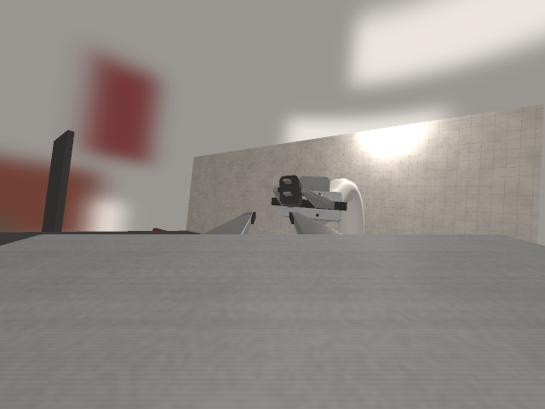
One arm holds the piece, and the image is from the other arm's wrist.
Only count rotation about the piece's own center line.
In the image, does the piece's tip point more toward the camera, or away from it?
Toward
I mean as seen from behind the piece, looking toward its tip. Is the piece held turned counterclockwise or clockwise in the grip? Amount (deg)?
7° clockwise
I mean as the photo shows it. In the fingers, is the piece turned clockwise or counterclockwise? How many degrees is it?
7° counterclockwise
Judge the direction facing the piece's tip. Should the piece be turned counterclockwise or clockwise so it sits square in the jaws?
Clockwise
